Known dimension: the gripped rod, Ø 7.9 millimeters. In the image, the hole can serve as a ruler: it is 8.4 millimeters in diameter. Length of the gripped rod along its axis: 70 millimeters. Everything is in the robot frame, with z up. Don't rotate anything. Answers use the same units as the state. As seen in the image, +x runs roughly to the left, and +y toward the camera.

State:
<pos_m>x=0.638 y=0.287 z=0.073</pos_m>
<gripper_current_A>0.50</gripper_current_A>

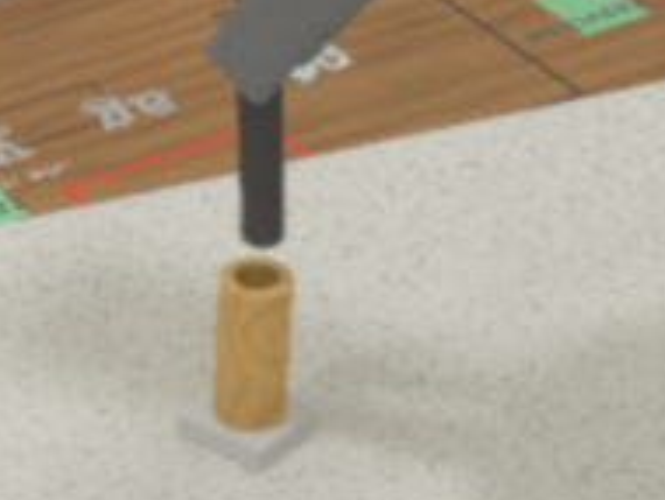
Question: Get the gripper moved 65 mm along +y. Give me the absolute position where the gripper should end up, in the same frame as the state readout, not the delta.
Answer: x=0.638 y=0.352 z=0.073
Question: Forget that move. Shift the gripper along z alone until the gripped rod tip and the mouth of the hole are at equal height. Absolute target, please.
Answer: x=0.638 y=0.287 z=0.067
